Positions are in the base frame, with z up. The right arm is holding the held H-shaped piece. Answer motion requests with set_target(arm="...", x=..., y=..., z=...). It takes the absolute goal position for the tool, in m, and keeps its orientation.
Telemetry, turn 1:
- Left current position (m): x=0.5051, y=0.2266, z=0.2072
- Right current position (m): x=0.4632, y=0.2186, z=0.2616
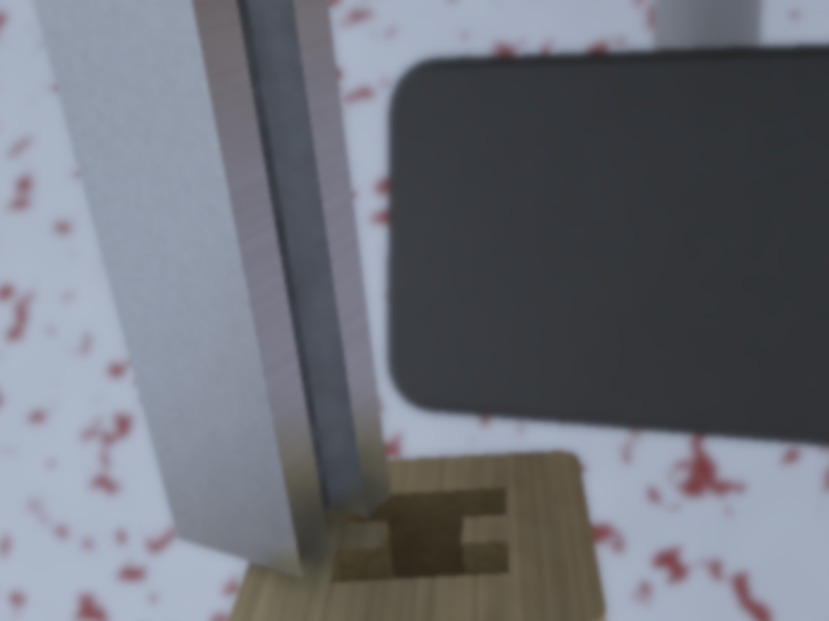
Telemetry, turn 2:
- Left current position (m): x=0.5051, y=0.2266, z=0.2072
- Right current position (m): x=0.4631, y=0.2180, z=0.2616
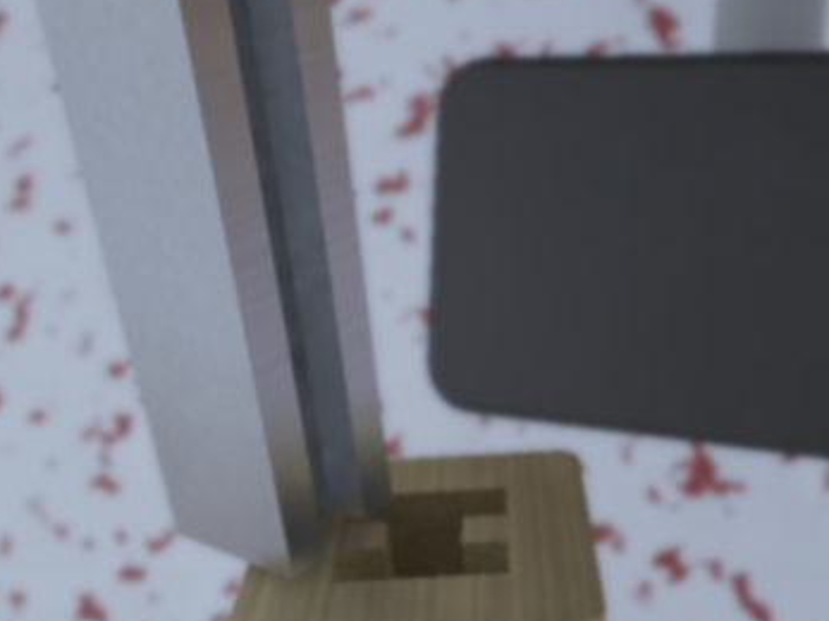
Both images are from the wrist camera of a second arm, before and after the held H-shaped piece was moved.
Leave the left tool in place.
set_target(arm="left", x=0.5051, y=0.2266, z=0.2072)
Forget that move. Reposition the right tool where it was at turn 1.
set_target(arm="right", x=0.4632, y=0.2186, z=0.2616)
